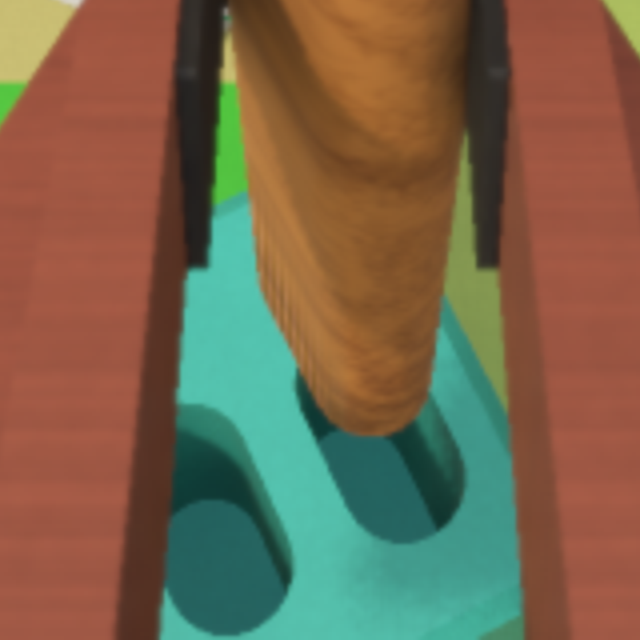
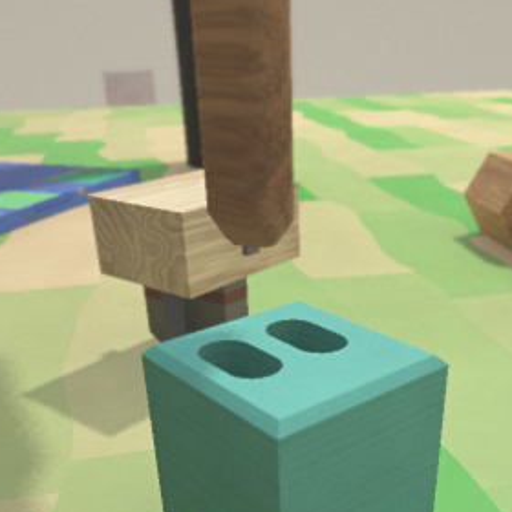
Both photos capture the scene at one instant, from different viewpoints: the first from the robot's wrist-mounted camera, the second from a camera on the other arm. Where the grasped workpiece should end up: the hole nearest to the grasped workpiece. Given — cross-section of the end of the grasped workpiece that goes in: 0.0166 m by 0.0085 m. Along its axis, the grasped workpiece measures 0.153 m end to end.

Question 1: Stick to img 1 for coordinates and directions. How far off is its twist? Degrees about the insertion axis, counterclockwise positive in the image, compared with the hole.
+2

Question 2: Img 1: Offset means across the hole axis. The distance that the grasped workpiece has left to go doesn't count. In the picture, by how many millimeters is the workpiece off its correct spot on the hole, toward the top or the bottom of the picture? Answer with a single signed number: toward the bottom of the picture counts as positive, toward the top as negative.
-1.2 mm

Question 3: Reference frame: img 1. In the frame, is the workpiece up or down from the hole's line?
It's up from the line in the frame.

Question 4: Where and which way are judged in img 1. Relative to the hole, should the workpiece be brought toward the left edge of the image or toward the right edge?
It should be brought toward the right edge.

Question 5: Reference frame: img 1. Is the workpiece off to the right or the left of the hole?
It's off to the left.
